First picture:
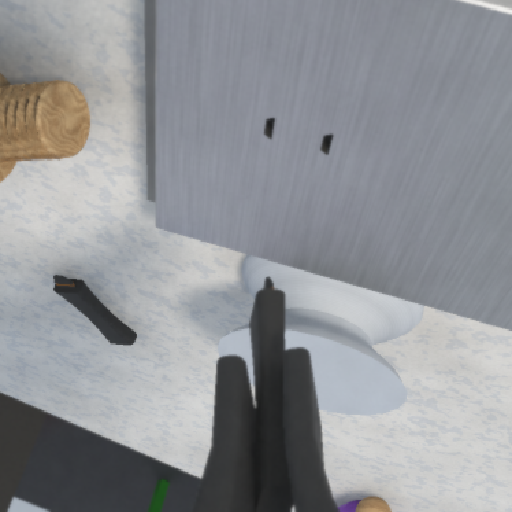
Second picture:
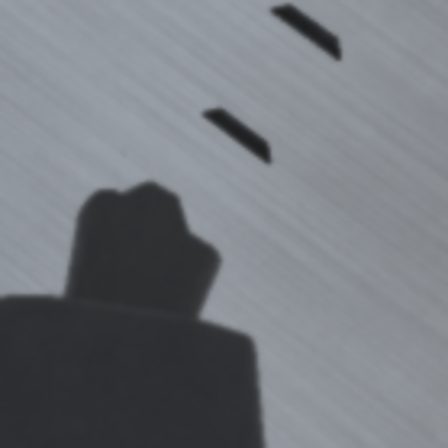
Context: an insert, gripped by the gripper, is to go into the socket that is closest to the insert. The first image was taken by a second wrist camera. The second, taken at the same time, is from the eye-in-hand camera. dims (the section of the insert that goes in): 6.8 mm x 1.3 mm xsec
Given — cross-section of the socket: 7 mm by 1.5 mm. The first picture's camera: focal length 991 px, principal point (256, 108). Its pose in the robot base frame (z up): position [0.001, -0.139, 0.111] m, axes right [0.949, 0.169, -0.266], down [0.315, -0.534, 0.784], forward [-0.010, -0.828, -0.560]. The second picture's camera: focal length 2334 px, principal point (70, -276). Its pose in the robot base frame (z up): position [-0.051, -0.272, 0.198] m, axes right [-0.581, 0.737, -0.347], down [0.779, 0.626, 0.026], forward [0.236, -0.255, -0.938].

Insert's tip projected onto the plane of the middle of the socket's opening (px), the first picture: (309, 134)

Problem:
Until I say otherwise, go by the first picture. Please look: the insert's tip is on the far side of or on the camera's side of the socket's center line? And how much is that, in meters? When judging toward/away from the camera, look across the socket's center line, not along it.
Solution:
0.0016 m to the camera's side
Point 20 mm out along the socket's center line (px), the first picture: (299, 238)
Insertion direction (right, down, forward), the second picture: [0.35, -0.03, 0.94]

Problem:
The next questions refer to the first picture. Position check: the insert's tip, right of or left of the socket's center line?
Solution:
Left

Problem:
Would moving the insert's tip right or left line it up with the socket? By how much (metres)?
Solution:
0.0034 m right

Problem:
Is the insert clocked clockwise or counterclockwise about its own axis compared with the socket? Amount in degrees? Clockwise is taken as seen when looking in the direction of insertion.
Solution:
2 deg clockwise

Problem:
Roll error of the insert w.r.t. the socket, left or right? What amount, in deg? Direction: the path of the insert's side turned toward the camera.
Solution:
2 deg right
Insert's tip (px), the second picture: (163, 190)

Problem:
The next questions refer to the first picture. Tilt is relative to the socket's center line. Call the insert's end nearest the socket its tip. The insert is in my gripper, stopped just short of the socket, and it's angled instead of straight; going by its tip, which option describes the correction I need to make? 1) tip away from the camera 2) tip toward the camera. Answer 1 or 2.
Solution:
2

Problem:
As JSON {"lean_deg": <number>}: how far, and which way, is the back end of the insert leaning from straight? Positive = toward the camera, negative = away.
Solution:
{"lean_deg": 19}
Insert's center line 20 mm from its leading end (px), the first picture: (270, 384)
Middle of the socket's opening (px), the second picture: (239, 132)

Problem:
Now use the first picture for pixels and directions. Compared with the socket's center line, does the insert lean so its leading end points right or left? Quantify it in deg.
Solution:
14 deg left
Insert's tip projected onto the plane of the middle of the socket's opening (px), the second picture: (277, 112)
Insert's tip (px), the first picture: (266, 282)
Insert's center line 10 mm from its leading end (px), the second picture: (138, 277)
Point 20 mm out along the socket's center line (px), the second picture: (165, 183)
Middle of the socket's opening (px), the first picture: (326, 143)

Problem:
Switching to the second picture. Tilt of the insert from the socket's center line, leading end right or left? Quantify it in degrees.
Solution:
7 deg left

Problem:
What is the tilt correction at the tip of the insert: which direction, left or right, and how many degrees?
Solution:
Right, 7°

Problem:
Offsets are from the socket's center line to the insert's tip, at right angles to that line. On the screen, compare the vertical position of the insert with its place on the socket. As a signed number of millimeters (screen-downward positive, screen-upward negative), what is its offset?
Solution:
-1.9 mm

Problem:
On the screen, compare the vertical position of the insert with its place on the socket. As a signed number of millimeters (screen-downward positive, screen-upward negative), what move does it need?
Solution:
+1.9 mm
